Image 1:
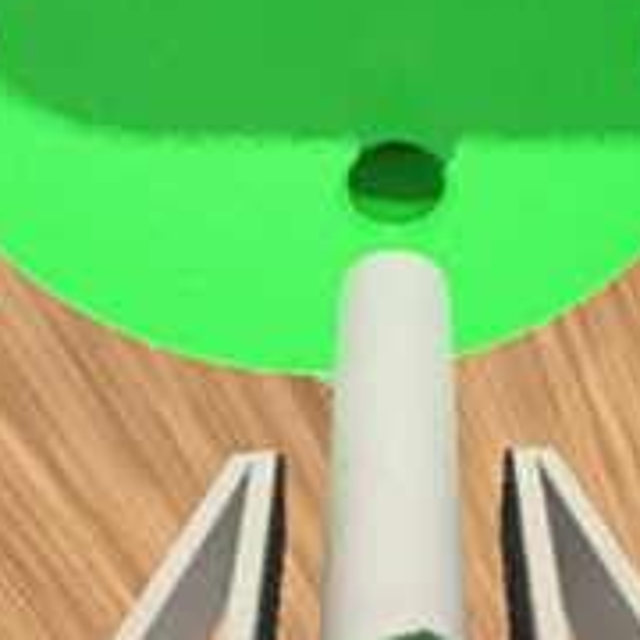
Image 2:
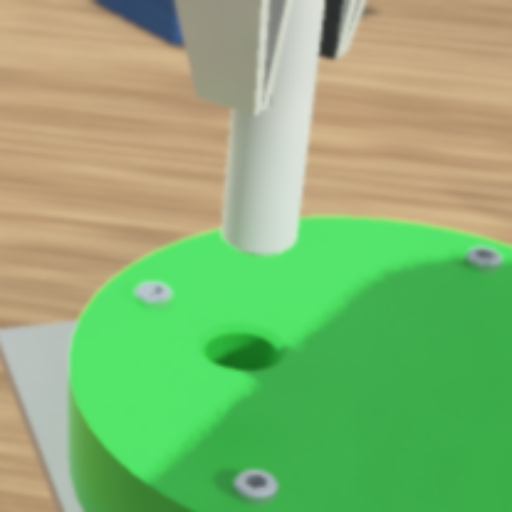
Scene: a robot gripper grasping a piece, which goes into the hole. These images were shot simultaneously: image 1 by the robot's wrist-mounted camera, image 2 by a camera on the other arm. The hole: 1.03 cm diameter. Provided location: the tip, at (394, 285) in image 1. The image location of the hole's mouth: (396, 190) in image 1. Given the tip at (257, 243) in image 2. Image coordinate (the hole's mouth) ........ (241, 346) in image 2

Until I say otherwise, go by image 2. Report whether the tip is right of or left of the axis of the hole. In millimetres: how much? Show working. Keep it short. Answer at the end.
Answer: Tip at (257, 243), hole at (241, 346)
Gap along the axis ≈ 15.5 mm
Pushed straight in, it lands at (247, 347)
Its miss has a component of 5.4 px right
Scale that way ≈ 7.36 px/mm
Offset = 5.4 / 7.36 = 0.7 mm
Answer: 0.7 mm right

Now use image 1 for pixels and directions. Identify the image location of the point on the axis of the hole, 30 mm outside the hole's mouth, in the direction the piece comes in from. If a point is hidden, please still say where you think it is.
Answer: (396, 415)

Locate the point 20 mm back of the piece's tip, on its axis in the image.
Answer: (394, 465)

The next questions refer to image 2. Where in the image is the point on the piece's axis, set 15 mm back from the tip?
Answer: (269, 132)

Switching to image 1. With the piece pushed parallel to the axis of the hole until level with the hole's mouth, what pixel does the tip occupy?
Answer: (394, 184)
